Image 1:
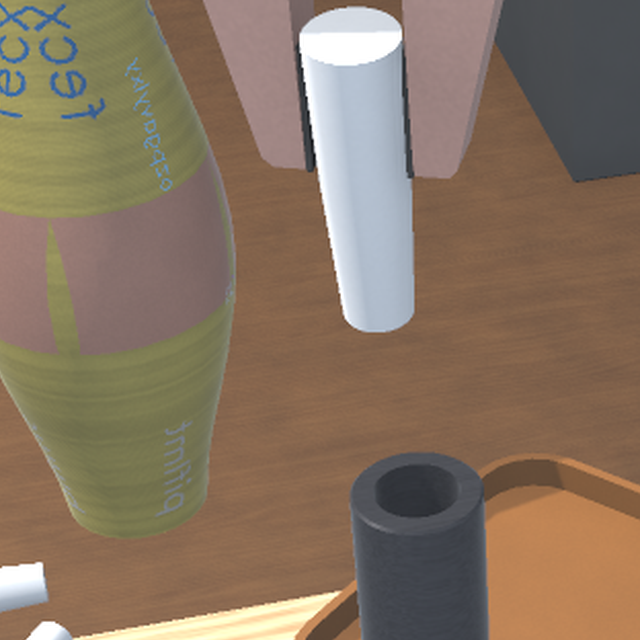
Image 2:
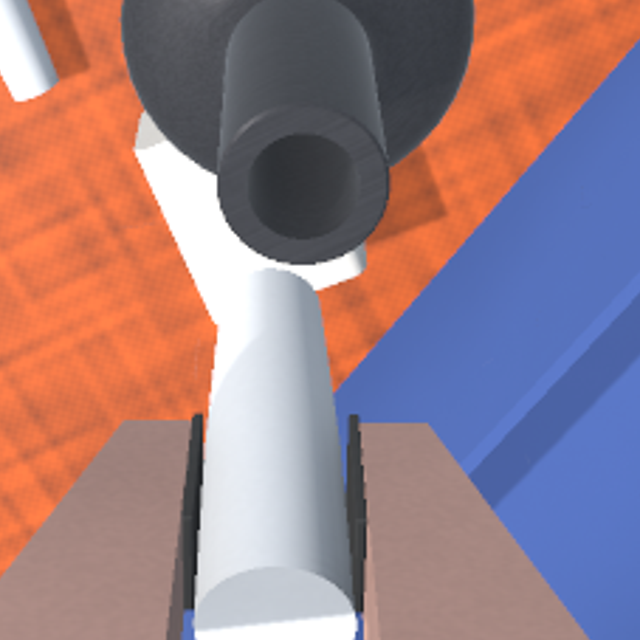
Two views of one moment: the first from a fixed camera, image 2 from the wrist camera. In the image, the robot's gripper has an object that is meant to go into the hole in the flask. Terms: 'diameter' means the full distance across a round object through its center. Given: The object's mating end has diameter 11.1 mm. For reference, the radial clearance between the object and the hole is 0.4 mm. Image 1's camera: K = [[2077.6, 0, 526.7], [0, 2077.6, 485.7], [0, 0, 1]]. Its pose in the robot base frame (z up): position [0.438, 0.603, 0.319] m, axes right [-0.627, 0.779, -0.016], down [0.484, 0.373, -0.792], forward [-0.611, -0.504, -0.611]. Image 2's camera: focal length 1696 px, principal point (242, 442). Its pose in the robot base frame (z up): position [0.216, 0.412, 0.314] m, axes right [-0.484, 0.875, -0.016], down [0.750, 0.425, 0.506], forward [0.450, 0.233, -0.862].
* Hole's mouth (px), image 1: (416, 490)
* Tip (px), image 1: (379, 309)
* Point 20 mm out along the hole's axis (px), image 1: (409, 369)
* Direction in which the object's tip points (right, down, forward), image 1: [0.03, 0.70, 0.71]
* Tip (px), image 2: (270, 310)
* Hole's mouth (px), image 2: (303, 187)
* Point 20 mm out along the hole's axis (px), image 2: (306, 265)
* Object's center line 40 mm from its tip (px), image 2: (274, 616)
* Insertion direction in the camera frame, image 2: [0.02, -0.51, 0.86]
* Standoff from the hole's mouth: 29 mm
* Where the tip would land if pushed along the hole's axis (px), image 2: (271, 189)
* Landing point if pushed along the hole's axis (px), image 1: (391, 489)
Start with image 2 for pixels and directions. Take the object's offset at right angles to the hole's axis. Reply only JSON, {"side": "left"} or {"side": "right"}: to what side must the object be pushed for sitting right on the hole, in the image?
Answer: {"side": "right"}
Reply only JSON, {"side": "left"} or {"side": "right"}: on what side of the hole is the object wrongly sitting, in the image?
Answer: {"side": "left"}
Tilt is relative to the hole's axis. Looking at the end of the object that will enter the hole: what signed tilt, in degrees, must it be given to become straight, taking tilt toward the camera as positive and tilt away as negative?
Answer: -8°
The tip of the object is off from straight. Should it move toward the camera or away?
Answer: away
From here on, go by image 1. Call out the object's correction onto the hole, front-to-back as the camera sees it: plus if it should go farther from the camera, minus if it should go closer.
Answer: -1 mm
